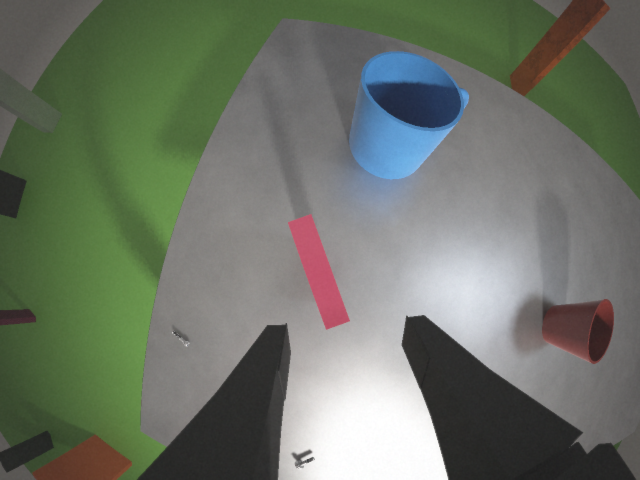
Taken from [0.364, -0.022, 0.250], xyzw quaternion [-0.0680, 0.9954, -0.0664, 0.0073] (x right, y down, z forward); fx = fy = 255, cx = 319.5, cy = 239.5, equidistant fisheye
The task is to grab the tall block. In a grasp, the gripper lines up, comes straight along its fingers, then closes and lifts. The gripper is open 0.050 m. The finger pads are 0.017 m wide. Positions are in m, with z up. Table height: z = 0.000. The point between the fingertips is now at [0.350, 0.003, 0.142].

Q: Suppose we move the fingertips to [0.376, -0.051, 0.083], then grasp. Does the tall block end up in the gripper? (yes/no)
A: yes
